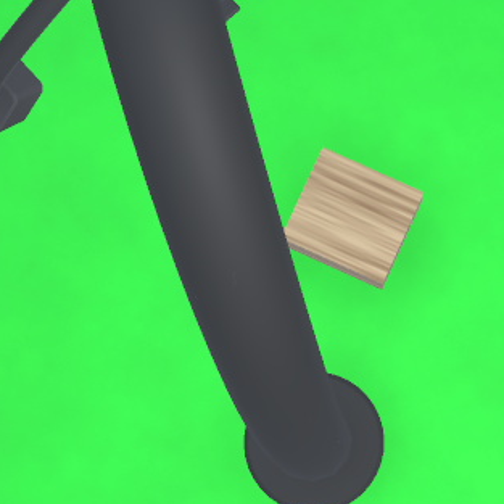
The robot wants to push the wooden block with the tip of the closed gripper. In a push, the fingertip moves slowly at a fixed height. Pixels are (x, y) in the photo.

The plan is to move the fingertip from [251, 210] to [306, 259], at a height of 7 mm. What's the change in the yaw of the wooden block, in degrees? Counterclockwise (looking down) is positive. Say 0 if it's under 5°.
34
